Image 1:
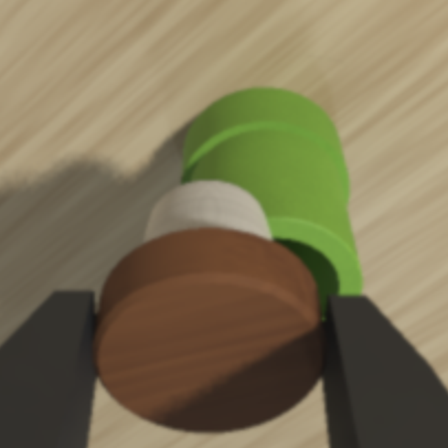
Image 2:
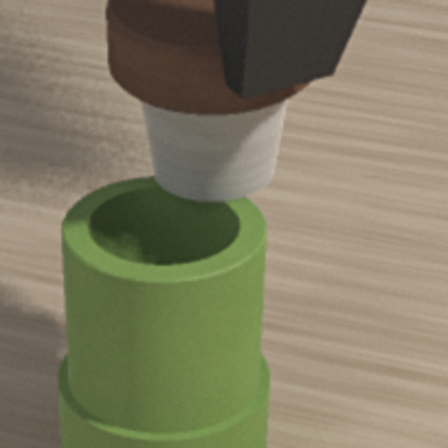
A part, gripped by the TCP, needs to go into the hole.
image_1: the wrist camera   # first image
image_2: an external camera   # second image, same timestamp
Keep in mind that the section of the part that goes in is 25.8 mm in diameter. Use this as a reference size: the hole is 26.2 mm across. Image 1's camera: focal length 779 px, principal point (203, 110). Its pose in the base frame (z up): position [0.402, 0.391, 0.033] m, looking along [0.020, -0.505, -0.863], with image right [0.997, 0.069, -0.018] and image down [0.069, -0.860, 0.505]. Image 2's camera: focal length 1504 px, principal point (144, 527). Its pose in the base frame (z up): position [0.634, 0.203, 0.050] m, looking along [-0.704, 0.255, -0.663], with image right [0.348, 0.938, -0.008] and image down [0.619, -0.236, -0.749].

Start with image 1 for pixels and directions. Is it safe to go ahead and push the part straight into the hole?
No. Swing the part's back end 2 degrees to the near side, pivoting on its leading end. Move the part 0.0121 m right and 0.0165 m to the far side. Then push it straight in.
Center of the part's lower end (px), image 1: (207, 227)
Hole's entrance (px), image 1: (273, 289)
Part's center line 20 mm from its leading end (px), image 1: (209, 307)
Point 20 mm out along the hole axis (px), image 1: (279, 369)
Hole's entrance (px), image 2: (164, 224)
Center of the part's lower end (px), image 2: (213, 169)
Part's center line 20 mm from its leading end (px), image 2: (214, 65)
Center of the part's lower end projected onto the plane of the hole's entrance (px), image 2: (213, 172)
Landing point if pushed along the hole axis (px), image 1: (207, 225)
